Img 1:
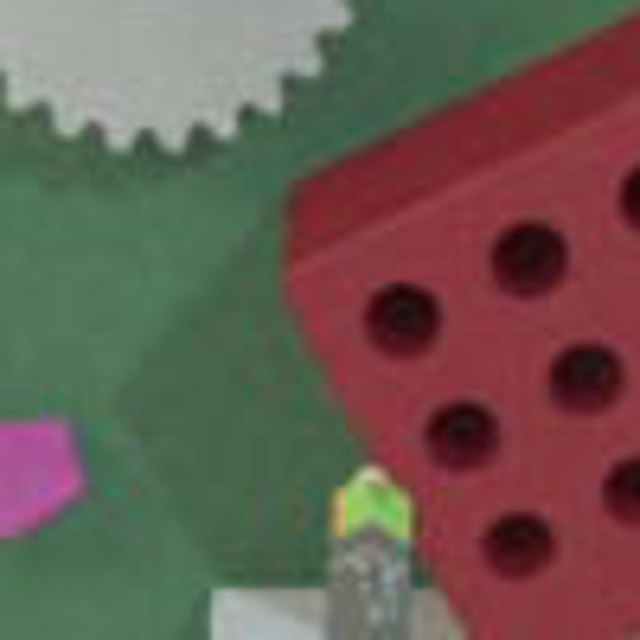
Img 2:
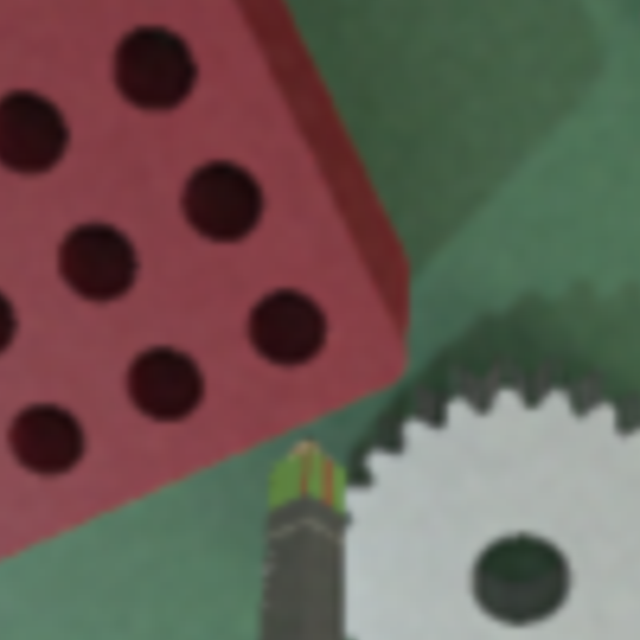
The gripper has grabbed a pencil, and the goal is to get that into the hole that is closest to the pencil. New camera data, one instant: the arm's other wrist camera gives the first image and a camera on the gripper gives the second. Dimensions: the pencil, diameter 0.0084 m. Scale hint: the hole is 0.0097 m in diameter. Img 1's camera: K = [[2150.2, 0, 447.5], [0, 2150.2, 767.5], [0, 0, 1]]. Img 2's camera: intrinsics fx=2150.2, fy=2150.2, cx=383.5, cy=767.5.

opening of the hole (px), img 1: [403, 322]
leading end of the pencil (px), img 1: [372, 468]
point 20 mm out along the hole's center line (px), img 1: [410, 385]
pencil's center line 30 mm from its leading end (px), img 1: [367, 597]
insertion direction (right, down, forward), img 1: [-0.06, -0.52, 0.85]
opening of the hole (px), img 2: [287, 328]
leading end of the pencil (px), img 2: [308, 442]
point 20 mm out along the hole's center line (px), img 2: [275, 385]
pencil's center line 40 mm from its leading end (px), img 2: [302, 619]
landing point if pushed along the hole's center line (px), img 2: [327, 319]
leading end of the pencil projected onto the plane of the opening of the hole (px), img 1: [363, 331]
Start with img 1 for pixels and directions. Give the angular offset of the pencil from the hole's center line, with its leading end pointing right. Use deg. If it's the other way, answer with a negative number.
2
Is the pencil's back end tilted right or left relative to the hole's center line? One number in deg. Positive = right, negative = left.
-2
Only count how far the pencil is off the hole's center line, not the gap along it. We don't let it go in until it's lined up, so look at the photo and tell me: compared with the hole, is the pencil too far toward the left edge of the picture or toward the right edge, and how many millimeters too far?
Toward the left edge, 4.8 mm
